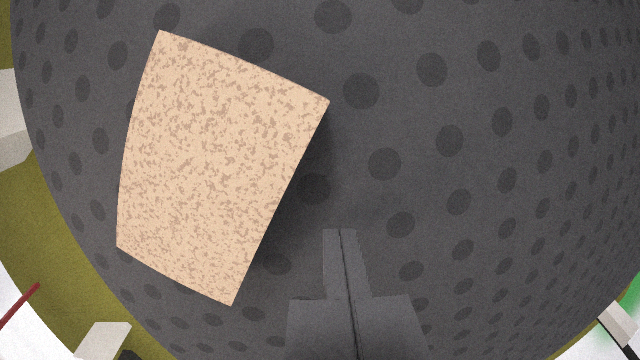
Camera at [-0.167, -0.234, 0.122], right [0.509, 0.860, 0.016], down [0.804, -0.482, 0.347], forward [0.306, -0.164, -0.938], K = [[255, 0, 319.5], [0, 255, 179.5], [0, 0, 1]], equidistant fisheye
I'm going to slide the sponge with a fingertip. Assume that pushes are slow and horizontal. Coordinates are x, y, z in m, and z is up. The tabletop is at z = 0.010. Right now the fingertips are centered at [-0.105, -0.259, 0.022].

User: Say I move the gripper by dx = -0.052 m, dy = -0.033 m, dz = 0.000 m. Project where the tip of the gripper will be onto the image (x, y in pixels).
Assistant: [215, 181]

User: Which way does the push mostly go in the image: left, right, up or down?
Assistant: left

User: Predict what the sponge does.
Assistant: It slides along with almost no turn.

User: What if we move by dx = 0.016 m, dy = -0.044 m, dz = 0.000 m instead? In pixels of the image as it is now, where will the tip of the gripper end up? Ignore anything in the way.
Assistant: [281, 292]

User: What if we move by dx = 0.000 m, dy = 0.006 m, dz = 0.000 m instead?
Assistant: [348, 232]

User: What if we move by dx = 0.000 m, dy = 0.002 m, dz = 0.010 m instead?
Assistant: [343, 249]
